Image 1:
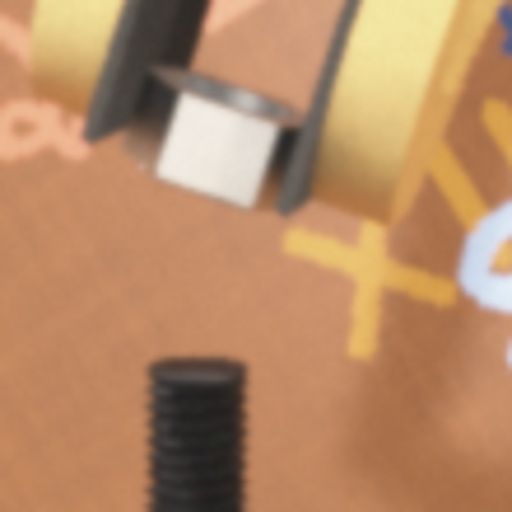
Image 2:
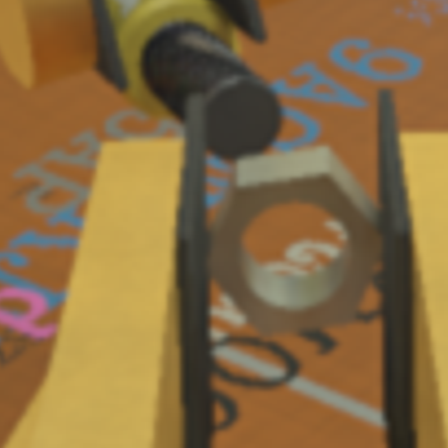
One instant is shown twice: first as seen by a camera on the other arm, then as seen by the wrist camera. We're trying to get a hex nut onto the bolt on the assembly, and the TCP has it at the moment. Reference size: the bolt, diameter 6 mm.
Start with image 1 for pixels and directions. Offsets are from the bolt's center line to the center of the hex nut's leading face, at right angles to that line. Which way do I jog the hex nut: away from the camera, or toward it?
toward

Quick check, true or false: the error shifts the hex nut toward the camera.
False

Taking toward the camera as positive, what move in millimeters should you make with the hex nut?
3.6 mm

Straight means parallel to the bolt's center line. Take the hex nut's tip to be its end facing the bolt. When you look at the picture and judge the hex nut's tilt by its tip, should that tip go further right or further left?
The tip should go further right.

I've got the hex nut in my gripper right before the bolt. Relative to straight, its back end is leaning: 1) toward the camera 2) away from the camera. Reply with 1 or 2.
1

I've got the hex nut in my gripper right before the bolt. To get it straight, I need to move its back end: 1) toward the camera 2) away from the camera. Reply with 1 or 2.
2

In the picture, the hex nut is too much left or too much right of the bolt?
Too much right

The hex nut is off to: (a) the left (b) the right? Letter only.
b

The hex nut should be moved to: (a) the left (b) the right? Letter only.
a
